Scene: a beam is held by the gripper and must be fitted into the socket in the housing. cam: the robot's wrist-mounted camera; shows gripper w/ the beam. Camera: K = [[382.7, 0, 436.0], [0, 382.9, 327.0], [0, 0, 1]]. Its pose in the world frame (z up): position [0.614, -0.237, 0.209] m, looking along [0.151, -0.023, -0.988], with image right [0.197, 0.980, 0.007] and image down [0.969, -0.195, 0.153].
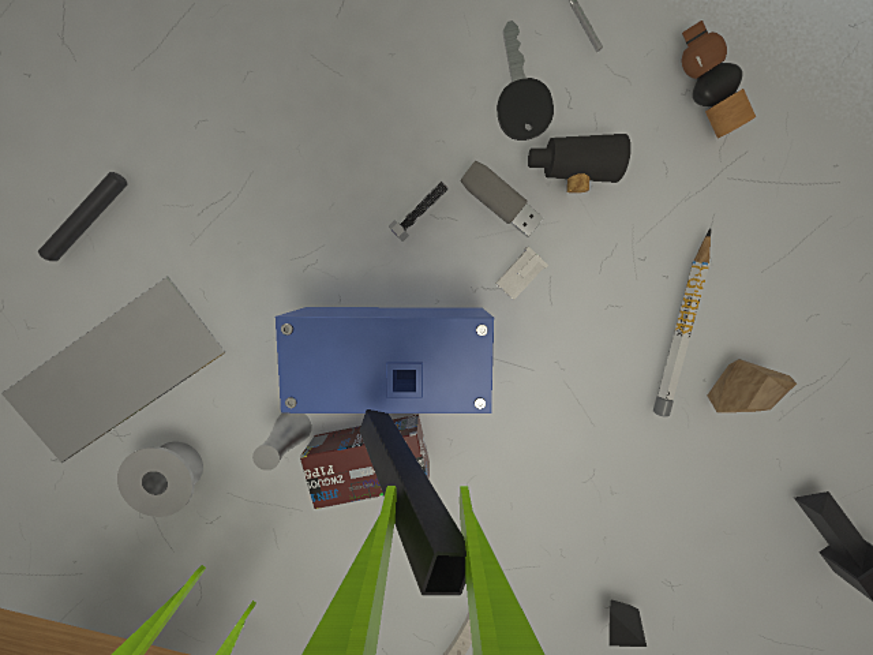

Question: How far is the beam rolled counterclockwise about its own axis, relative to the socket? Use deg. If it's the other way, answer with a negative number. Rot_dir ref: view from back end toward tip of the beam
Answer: -19.1
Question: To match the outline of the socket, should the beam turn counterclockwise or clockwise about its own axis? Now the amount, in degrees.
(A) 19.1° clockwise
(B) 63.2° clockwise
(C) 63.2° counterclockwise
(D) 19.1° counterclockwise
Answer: D
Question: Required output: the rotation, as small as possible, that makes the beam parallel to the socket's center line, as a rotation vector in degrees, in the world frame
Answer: [19, -5, 0]
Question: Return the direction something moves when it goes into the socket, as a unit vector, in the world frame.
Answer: [0.00, 0.00, -1.00]
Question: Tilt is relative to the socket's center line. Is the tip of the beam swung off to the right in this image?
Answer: No.
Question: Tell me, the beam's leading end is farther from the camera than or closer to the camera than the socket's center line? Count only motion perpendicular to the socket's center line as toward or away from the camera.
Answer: Farther
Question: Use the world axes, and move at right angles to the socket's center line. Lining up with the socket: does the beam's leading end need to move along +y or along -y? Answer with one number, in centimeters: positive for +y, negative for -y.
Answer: 1.4
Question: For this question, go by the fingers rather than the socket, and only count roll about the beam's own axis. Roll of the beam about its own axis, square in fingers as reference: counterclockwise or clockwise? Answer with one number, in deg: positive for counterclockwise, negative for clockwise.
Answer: -19.3
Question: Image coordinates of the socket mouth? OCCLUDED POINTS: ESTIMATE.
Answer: (404, 381)
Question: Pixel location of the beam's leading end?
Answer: (374, 422)
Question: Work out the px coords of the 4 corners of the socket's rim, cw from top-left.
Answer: (392, 369), (415, 369), (416, 392), (392, 392)
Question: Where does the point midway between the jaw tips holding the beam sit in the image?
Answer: (427, 495)
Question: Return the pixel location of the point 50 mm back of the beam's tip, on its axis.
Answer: (407, 490)
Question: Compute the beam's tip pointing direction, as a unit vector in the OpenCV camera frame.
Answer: [-0.34, -0.16, 0.92]
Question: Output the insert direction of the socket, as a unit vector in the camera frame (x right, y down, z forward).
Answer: [-0.01, -0.15, 0.99]
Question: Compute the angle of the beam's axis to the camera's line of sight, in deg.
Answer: 25.7°
